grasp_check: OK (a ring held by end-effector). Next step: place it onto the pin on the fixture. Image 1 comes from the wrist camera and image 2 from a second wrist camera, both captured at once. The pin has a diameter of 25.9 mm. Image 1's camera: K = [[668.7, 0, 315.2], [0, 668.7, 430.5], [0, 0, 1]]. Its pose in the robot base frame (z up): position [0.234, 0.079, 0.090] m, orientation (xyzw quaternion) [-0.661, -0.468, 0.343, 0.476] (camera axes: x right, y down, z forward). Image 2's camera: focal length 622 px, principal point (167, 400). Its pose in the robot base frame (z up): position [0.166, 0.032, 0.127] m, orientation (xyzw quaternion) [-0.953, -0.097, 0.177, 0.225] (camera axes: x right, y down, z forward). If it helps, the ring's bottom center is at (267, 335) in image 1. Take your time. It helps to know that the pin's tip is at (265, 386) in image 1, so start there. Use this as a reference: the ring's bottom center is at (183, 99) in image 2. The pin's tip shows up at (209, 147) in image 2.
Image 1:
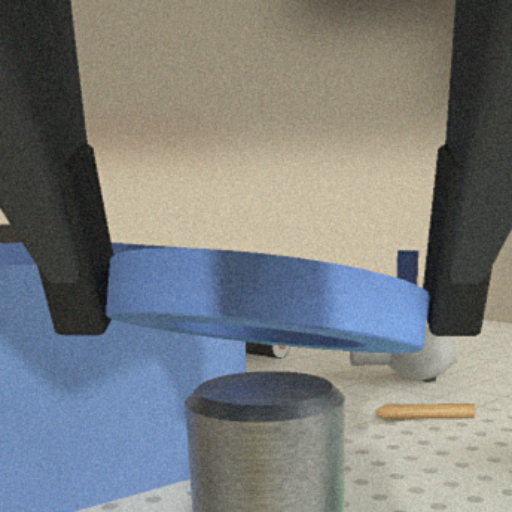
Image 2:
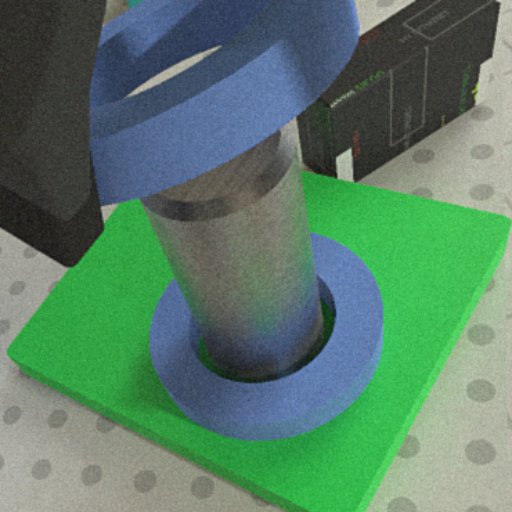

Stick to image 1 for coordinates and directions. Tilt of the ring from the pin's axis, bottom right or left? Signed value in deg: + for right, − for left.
-7
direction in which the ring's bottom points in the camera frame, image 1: [-0.10, 0.99, 0.07]
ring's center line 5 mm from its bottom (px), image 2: (169, 65)
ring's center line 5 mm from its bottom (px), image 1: (270, 304)
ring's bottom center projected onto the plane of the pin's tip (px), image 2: (196, 142)
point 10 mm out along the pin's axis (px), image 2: (191, 90)
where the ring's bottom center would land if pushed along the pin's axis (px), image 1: (268, 382)

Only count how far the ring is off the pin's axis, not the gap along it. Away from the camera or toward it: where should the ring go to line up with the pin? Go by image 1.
Toward it

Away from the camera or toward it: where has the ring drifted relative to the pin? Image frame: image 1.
Away from it

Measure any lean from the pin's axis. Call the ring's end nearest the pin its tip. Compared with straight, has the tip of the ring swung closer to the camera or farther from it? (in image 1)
closer

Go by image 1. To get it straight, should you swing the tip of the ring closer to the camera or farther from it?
farther

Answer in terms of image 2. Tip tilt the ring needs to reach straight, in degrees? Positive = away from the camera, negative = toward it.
+15°

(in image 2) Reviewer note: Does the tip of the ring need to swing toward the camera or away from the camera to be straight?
The tip needs to swing 15° away from the camera.
